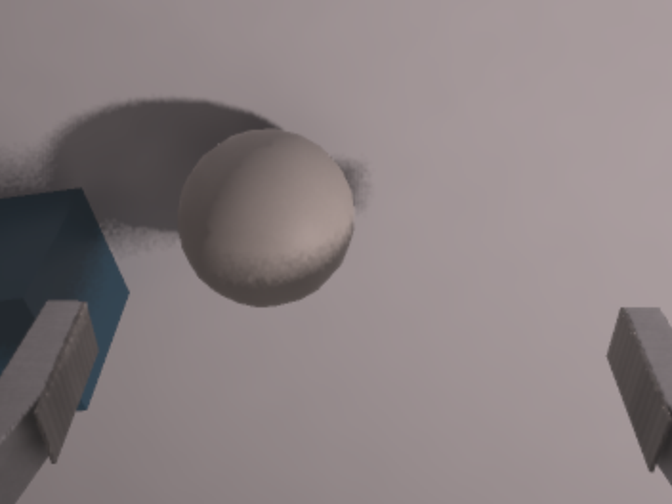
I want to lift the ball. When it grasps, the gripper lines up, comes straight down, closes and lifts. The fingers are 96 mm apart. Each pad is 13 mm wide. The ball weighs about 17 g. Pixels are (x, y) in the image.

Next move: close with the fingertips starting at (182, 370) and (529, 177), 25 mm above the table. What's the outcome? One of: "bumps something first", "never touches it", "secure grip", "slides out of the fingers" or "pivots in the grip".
slides out of the fingers
